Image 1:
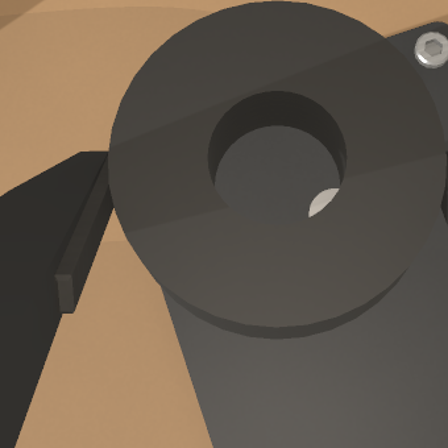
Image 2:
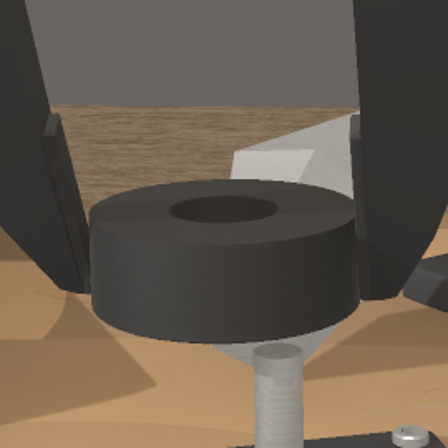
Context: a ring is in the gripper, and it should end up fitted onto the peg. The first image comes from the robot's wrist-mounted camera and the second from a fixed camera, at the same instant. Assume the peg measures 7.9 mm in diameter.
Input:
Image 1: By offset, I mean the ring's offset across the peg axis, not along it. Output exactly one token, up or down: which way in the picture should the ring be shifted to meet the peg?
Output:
down

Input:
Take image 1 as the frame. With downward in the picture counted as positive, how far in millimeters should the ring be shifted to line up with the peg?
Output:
+2.5 mm

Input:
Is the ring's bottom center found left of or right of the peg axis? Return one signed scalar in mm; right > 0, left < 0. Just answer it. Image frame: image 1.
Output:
-8.6

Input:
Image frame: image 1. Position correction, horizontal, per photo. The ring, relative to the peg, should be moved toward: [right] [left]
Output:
Right

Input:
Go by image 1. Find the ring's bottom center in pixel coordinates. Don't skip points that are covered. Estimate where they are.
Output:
(277, 185)

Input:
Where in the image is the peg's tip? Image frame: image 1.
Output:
(335, 214)

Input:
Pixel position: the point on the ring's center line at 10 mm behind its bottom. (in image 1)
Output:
(277, 167)

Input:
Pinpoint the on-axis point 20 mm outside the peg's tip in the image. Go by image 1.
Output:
(343, 180)

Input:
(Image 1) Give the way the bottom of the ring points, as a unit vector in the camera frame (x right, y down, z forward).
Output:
[0.00, 0.27, 0.96]

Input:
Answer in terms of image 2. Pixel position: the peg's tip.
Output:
(277, 350)

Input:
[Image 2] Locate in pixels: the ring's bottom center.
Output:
(225, 300)

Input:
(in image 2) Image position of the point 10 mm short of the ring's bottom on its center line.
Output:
(224, 240)

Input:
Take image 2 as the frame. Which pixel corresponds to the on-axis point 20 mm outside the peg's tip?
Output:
(275, 229)

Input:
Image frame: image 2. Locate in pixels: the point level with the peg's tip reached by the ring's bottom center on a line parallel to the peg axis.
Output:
(226, 344)

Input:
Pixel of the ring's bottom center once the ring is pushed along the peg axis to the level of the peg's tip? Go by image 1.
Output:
(277, 197)

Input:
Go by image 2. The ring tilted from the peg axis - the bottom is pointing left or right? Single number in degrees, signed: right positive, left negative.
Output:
0
